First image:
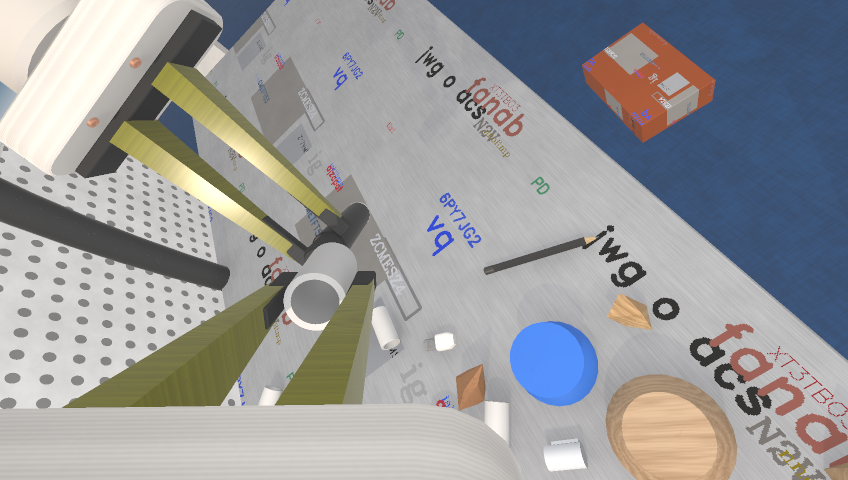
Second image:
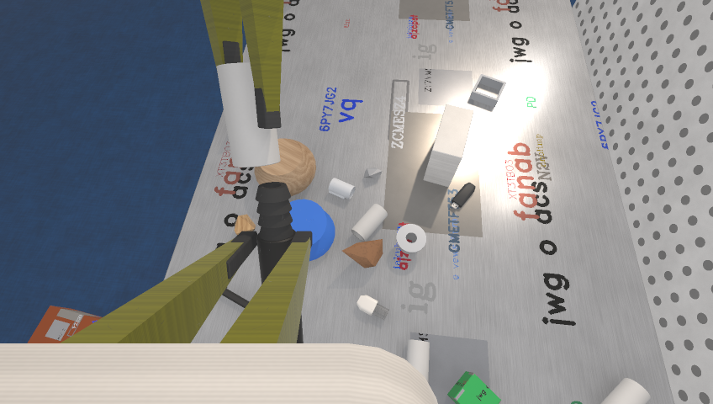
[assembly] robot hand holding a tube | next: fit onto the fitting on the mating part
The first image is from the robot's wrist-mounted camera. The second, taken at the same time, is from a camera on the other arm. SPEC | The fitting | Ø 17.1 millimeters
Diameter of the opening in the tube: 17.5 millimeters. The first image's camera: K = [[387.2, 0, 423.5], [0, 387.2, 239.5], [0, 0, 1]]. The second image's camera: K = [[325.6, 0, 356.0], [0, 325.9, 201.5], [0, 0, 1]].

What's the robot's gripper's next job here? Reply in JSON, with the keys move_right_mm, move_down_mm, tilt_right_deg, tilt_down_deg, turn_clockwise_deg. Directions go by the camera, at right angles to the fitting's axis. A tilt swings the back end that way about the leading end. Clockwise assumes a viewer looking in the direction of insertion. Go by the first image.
{"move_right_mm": -10.1, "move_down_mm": 1.7, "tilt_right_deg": -4, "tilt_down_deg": 1, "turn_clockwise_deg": 0}
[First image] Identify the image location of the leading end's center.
(333, 265)
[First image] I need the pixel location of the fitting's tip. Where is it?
(317, 262)
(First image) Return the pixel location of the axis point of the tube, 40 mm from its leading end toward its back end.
(317, 297)
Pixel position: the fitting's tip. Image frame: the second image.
(272, 185)
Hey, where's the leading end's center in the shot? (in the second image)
(257, 163)
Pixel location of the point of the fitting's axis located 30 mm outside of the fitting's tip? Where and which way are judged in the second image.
(266, 121)
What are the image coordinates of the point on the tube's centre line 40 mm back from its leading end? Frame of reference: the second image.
(244, 76)
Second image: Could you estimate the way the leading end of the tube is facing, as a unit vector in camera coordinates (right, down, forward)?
[0.06, 0.96, 0.28]
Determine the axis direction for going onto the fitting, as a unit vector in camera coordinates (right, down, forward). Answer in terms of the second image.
[0.00, 0.95, 0.32]
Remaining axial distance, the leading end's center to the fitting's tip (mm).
9.5 mm
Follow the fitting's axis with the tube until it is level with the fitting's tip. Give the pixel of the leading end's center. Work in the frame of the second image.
(259, 182)
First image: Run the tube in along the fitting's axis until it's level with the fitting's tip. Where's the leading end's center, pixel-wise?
(337, 259)
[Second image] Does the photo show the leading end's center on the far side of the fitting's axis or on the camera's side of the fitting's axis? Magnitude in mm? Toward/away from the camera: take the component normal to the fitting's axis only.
far side, 8.2 mm
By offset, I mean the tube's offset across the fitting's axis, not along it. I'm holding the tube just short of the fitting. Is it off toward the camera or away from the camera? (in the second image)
It's off away from the camera.
